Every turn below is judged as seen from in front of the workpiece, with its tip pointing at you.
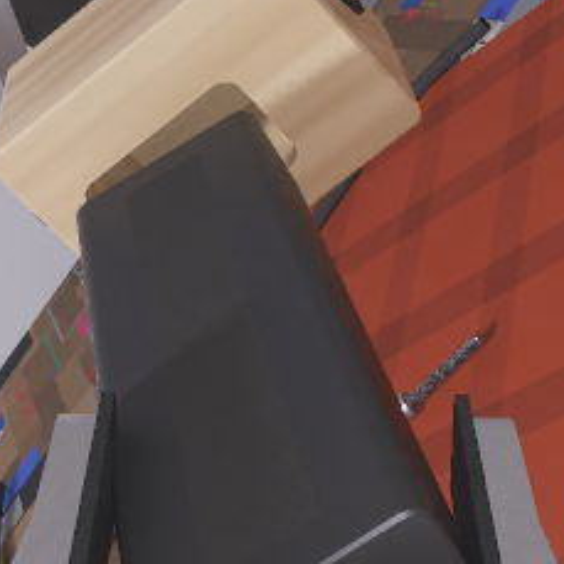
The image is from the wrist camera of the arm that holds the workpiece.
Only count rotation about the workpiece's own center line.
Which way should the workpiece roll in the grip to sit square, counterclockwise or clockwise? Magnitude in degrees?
29° counterclockwise
